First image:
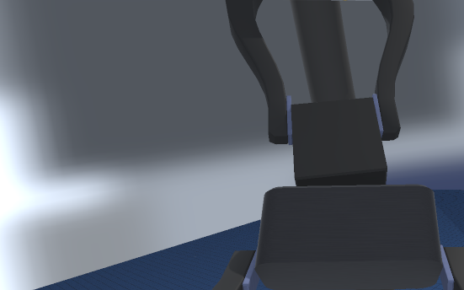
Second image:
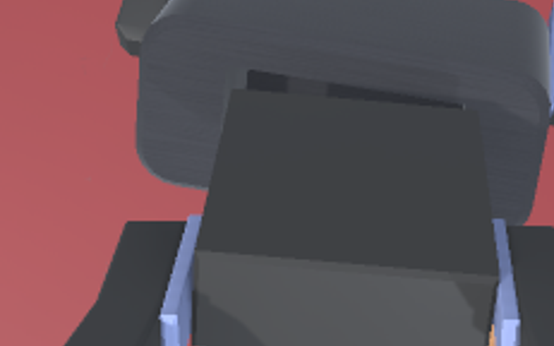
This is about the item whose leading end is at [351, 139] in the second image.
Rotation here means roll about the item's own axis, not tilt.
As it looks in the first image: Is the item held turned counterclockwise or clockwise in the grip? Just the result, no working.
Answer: counterclockwise
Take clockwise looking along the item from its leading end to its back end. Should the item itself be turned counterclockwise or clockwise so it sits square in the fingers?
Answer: clockwise
